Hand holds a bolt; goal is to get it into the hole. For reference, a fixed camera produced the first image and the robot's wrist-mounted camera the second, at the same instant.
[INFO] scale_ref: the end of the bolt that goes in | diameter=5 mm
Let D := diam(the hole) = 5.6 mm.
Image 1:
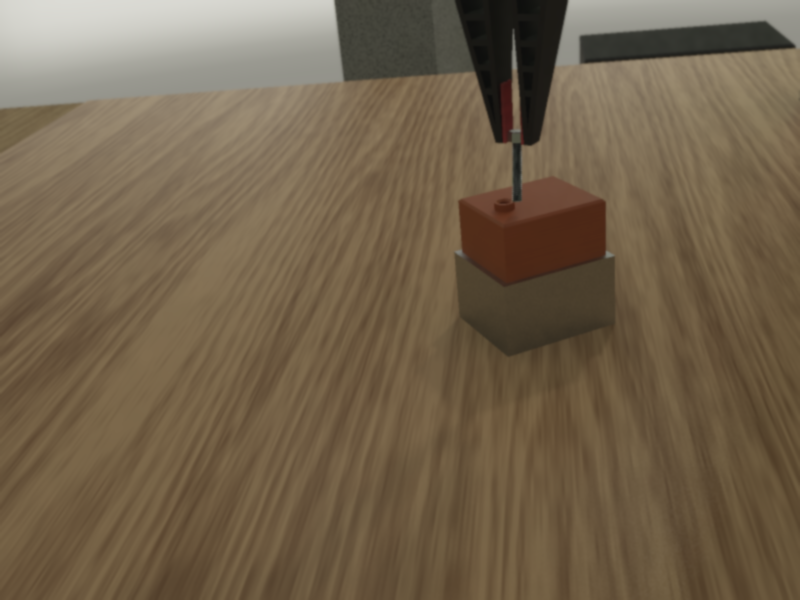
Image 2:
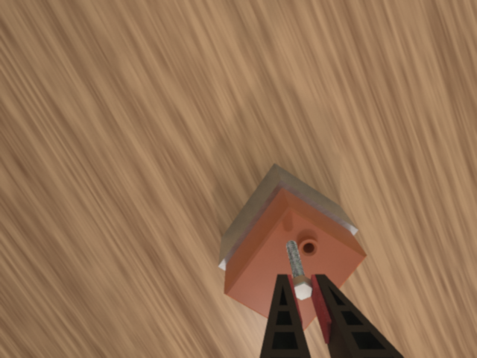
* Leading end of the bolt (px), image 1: (517, 200)
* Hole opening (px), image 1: (504, 201)
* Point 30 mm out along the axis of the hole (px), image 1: (500, 142)
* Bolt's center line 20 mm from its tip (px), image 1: (517, 160)
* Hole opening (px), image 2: (309, 249)
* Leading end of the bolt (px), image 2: (291, 244)
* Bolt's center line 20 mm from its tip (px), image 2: (297, 269)
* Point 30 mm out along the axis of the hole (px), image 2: (322, 283)
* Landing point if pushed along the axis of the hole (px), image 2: (290, 242)
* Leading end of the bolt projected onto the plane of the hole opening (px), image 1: (517, 205)

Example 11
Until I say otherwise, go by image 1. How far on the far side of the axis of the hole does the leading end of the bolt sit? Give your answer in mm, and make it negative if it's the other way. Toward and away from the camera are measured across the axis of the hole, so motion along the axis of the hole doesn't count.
-7.5

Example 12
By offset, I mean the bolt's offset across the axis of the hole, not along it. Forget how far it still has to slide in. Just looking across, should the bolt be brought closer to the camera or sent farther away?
farther away

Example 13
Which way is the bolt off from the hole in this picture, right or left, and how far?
Right, 6.3 mm

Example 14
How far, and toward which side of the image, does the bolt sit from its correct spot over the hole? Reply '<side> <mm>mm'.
right 6.3mm

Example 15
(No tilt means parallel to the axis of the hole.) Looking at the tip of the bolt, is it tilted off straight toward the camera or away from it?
Toward

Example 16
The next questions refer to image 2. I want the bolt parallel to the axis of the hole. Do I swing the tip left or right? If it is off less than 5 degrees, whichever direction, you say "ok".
ok

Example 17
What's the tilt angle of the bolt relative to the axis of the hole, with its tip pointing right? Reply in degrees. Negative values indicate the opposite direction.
+2

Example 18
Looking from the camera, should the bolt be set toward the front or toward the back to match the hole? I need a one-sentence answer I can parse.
It should be set toward the back.

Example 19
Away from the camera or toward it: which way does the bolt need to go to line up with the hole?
away

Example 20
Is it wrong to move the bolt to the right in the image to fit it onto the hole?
No

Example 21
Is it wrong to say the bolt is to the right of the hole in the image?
Yes
